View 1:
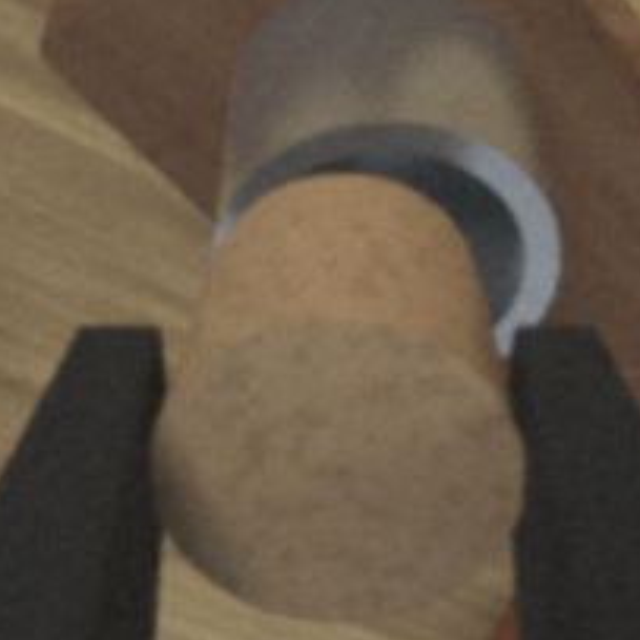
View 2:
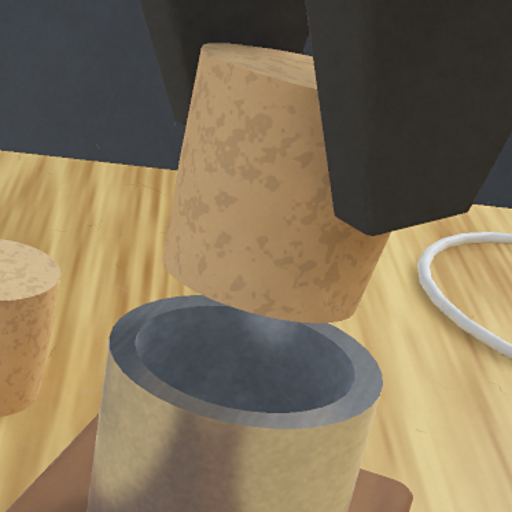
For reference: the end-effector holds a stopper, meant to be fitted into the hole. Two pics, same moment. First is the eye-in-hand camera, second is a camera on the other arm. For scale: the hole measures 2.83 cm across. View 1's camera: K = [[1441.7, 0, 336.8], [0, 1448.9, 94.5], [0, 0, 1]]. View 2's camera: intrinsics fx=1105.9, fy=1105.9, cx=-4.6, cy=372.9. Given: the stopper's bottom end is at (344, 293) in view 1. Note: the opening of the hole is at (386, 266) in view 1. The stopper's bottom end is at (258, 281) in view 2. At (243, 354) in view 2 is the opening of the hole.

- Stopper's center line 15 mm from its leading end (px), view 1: (340, 387)
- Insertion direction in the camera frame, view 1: [0.00, -0.54, 0.84]
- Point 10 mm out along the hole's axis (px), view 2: (257, 285)
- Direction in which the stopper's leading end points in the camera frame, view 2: [-0.18, 0.89, 0.42]
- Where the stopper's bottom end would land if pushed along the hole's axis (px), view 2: (247, 336)
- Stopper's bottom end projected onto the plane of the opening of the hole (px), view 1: (344, 239)
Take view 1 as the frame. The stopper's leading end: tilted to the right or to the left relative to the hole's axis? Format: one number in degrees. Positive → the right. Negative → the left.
1
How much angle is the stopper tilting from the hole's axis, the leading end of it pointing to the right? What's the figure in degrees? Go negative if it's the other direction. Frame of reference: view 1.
1
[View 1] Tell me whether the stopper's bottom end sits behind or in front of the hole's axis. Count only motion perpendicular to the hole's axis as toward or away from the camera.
In front
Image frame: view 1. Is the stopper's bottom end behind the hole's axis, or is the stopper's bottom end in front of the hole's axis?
In front
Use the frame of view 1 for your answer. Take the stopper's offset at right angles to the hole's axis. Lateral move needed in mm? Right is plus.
4.2 mm
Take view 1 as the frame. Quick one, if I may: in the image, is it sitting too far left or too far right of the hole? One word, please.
left
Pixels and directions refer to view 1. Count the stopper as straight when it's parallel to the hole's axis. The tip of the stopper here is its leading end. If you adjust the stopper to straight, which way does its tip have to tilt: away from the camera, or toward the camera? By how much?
Toward the camera, 8 degrees
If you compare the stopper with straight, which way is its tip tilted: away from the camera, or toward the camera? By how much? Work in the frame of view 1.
Away from the camera, 8 degrees
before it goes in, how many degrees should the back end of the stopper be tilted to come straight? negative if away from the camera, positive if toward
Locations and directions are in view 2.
+6°
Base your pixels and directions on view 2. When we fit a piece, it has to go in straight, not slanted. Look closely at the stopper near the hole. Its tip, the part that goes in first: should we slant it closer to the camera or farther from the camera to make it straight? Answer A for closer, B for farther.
B
